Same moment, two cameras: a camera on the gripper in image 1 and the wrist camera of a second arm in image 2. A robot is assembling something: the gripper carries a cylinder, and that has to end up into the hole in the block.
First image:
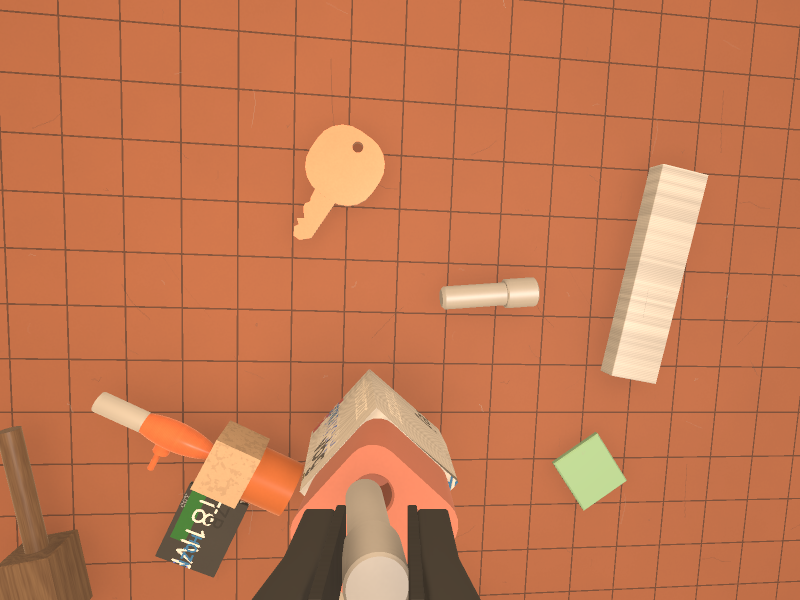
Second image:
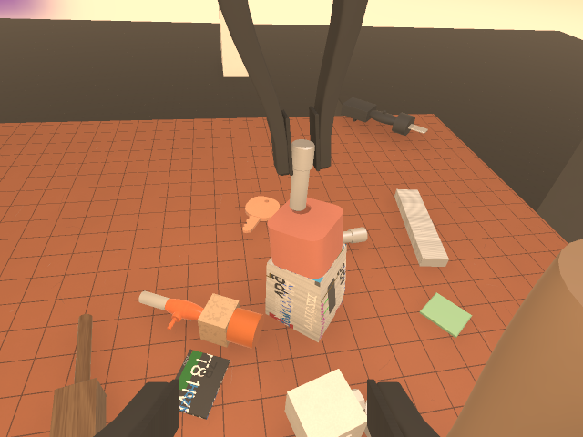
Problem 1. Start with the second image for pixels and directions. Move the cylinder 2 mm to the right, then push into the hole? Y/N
No. Swing the cylinder's rear end 7.6 deg to the left, pivoting on its tip. Then make that move, and guide it straight in.
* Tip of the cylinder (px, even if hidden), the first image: x=363, y=495
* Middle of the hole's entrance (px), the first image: x=372, y=495
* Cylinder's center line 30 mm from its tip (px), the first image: x=374, y=564
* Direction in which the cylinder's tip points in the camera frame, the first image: [-0.14, 0.00, 0.99]
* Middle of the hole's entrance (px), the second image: x=301, y=208
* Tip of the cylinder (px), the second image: x=297, y=207
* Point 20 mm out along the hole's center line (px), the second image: x=299, y=176
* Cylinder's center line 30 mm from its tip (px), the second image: x=302, y=156
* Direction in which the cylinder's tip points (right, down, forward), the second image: [-0.07, 0.82, 0.57]
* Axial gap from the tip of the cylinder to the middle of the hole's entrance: 1 mm
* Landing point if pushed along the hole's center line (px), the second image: x=297, y=208
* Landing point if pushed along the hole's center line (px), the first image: x=364, y=494

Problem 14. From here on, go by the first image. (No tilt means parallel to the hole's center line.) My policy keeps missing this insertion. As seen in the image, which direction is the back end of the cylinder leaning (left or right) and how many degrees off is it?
Right, 7.7 degrees
